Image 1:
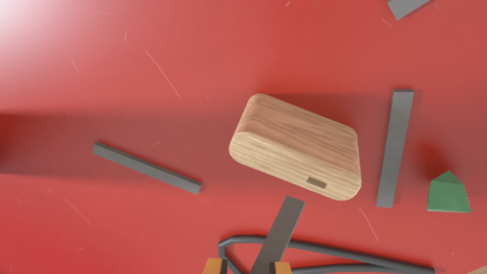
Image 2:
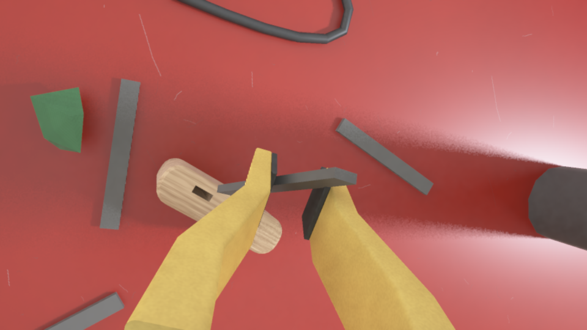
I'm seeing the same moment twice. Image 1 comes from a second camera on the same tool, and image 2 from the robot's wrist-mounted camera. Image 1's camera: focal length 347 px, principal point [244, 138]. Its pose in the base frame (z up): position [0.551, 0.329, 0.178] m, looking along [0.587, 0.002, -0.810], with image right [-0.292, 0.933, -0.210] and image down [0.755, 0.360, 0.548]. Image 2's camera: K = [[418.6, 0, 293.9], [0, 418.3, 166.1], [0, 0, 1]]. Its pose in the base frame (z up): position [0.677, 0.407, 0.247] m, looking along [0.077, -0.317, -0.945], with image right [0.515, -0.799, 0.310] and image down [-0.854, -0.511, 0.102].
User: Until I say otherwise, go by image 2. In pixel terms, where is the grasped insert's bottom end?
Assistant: [226, 190]
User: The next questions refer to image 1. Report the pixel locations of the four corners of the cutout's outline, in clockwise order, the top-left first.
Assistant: [309, 176], [327, 183], [324, 189], [306, 181]
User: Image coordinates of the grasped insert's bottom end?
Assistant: [295, 200]
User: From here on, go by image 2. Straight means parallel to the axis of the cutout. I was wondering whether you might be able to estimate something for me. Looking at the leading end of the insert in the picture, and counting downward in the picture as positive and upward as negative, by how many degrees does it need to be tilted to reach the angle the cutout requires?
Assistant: -10.9°
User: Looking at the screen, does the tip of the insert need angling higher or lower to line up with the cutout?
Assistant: Higher
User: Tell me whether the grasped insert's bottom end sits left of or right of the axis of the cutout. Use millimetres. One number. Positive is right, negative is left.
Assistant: 10.2
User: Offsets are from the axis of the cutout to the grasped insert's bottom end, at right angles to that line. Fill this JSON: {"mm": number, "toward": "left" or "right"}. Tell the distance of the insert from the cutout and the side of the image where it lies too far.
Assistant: {"mm": 10.2, "toward": "right"}
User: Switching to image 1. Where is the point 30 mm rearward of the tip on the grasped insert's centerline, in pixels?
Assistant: [270, 254]
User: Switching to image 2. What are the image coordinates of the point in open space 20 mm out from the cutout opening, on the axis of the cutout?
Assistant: [207, 201]
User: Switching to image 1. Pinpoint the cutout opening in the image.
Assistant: [316, 182]
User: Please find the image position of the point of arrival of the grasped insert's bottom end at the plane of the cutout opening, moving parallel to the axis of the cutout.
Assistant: [297, 187]
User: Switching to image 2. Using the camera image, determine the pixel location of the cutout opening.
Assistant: [202, 193]
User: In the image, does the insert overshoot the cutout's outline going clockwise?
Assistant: No.
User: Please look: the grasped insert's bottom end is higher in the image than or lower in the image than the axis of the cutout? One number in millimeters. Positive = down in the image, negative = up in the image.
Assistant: -2.4
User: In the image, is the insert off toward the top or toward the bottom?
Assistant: Top
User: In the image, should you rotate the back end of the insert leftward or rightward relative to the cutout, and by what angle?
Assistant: Leftward, 18.7°
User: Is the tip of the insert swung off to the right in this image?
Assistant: No.
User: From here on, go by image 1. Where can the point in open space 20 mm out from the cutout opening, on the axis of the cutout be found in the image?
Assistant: [314, 211]
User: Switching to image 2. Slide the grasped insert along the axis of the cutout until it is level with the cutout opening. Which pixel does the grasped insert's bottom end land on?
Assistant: [223, 187]
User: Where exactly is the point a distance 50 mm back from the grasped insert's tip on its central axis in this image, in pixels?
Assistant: [288, 183]
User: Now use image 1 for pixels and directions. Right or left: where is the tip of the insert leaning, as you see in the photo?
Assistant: right
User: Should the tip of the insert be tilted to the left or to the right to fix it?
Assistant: The tip should be tilted to the left.
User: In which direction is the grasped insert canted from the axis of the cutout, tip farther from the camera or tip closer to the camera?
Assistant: Closer
